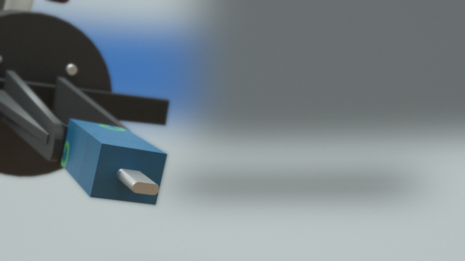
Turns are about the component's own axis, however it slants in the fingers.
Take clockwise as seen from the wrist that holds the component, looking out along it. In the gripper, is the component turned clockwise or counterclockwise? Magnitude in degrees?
Counterclockwise, 4.1°
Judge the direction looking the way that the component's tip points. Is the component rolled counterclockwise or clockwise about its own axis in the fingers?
Counterclockwise
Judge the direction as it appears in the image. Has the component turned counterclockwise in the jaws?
No
